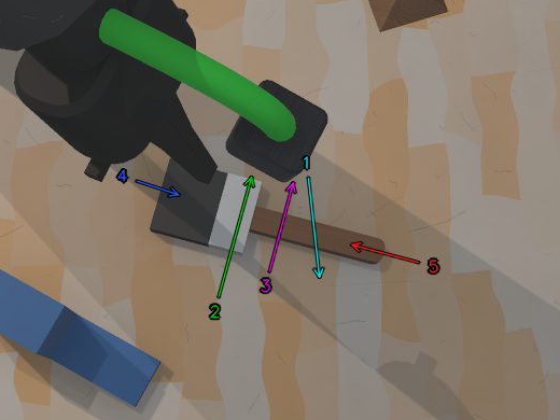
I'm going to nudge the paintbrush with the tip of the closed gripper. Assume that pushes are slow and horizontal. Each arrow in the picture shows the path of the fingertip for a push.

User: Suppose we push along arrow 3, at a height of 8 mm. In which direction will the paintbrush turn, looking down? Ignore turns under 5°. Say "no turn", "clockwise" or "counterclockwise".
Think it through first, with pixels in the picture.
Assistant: The push goes from [269, 271] to [293, 183].
In the picture, it goes mostly up.
The center of mass is at [245, 217].
The push's line passes right of the center of mass.
Pushing up, right of the center of mass, turns it counterclockwise.
Answer: counterclockwise
